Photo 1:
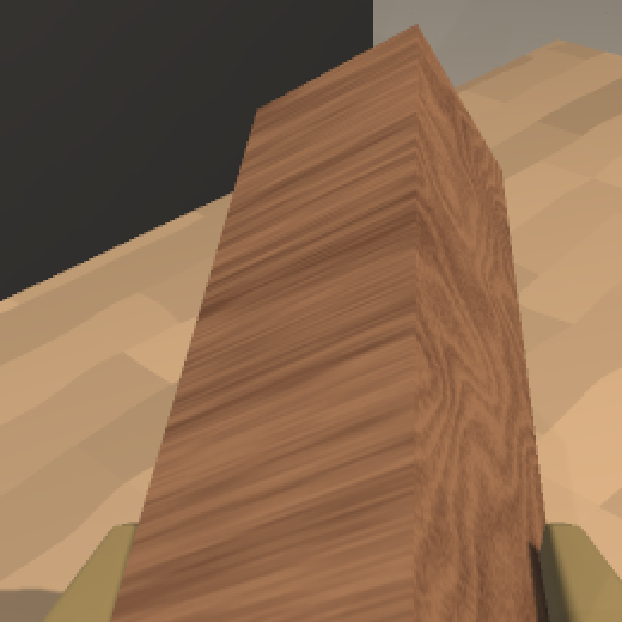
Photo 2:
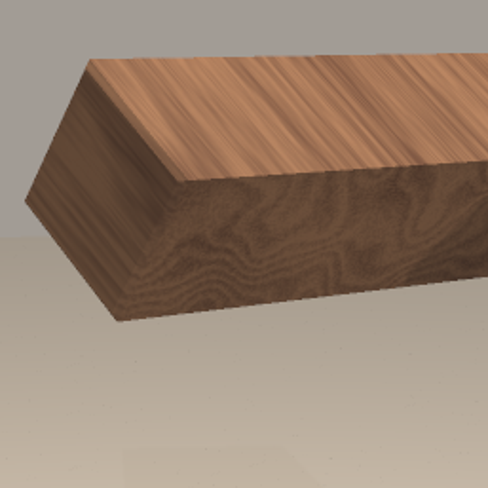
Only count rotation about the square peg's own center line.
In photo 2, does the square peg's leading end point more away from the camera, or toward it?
Toward
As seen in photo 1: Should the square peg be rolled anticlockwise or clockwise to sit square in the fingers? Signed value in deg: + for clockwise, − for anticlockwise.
+31
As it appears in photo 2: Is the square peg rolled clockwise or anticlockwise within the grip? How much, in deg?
Clockwise, 31°
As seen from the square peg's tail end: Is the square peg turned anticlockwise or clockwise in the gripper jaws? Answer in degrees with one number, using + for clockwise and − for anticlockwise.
-31
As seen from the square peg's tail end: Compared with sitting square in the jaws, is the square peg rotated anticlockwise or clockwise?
Anticlockwise
